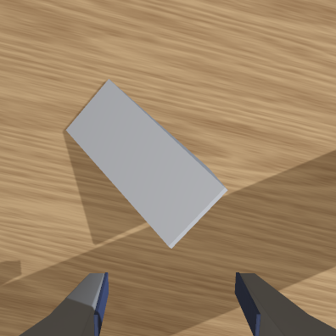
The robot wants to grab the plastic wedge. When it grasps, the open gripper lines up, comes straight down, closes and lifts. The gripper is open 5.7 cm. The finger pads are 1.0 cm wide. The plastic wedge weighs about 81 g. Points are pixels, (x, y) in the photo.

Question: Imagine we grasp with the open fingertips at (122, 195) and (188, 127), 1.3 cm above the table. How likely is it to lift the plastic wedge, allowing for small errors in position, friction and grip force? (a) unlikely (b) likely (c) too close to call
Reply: b
